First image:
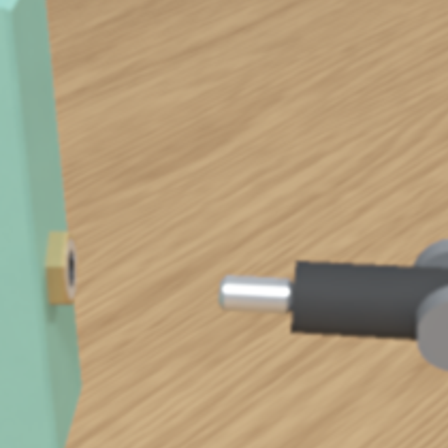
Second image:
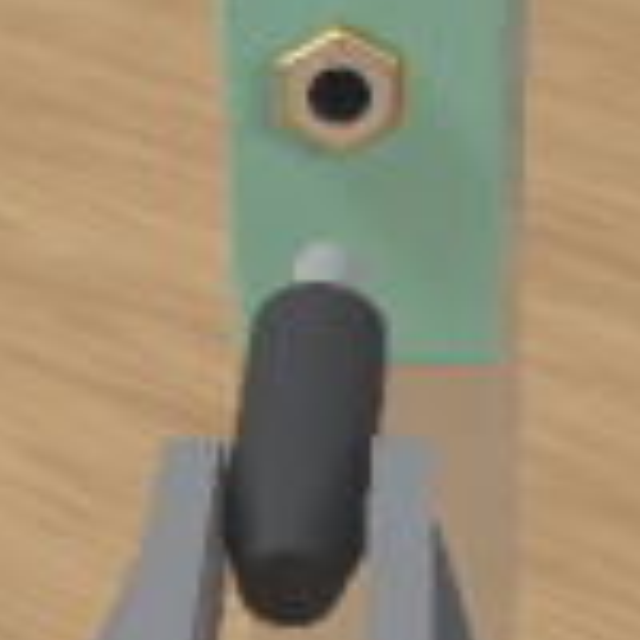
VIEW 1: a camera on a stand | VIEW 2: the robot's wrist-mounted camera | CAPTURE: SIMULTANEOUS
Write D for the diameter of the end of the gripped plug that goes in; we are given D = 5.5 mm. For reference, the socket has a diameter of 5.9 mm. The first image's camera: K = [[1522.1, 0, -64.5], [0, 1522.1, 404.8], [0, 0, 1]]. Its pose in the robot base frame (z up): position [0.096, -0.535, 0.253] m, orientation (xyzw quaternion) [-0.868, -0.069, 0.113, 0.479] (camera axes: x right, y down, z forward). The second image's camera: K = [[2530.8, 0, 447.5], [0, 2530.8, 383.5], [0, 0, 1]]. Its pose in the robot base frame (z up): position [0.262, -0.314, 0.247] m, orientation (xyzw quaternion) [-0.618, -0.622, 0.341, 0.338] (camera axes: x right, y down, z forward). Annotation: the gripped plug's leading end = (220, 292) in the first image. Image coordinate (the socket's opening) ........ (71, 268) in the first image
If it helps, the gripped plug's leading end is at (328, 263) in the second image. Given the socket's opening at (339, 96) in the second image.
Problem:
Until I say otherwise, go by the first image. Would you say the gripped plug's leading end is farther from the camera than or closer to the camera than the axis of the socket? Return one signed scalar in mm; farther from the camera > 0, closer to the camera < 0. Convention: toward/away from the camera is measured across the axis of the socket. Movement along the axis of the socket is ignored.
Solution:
+2.1

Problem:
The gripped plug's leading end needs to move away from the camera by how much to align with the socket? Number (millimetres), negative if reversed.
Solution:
-2.1

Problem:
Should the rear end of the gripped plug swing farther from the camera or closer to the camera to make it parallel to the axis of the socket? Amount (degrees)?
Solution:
0°

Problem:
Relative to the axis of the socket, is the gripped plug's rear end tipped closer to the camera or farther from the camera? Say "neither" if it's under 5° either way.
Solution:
neither

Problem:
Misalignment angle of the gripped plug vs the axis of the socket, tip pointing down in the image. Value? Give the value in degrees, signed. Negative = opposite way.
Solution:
-4

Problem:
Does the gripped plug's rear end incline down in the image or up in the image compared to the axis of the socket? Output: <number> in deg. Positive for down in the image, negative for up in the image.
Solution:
+4
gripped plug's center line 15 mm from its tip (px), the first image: (320, 298)
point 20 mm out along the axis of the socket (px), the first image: (200, 267)
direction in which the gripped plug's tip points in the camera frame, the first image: [-0.97, -0.07, 0.25]
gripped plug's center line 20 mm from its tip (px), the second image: (311, 405)
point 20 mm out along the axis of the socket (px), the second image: (329, 201)
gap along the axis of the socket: 22.7 mm
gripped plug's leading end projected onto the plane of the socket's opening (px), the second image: (340, 140)
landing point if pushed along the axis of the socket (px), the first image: (73, 294)
